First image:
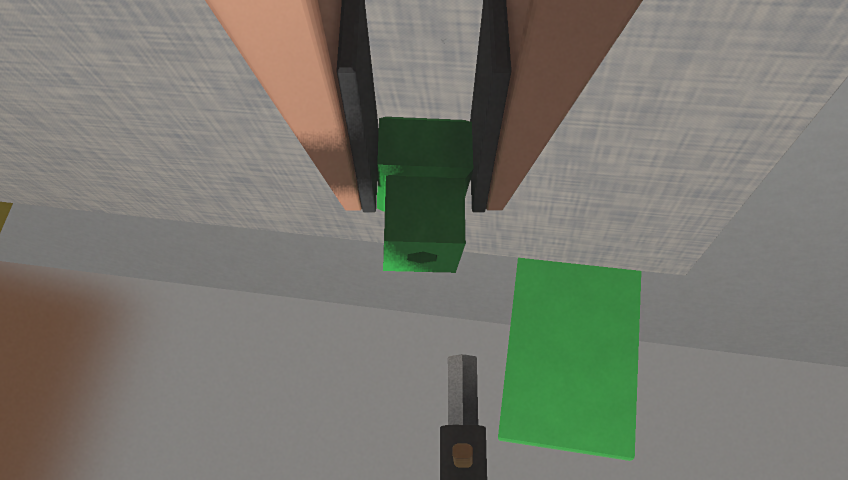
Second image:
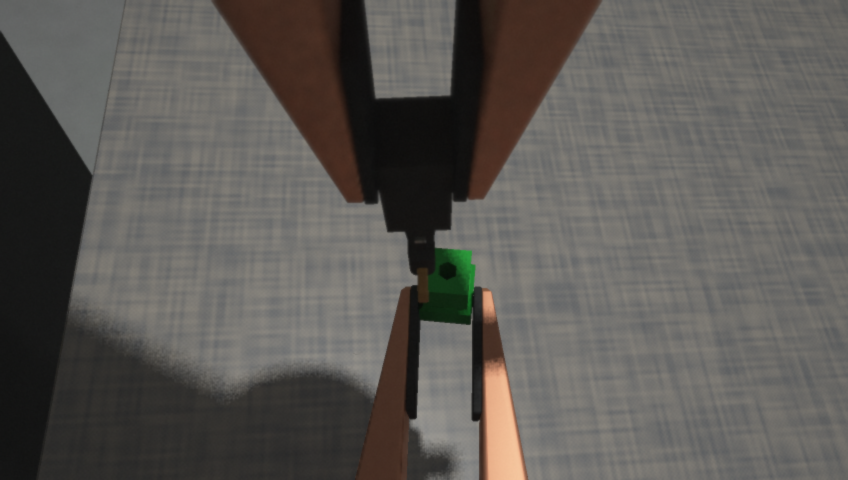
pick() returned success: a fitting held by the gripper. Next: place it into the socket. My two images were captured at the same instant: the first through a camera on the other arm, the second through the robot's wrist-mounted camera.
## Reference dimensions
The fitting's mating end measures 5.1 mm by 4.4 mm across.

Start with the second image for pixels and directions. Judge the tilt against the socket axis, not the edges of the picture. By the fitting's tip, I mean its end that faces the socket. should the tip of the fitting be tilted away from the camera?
no

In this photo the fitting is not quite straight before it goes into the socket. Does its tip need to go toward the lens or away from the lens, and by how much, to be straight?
Toward the lens, 4°

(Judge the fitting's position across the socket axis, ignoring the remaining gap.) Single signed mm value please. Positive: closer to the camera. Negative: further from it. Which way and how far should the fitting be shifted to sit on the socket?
-6.2

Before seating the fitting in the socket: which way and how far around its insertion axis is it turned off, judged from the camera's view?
counterclockwise 8°

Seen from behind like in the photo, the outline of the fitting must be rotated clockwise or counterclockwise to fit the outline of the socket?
clockwise

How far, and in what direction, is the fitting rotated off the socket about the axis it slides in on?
8 degrees counterclockwise

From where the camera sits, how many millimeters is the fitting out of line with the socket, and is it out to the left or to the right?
6.8 mm, to the left
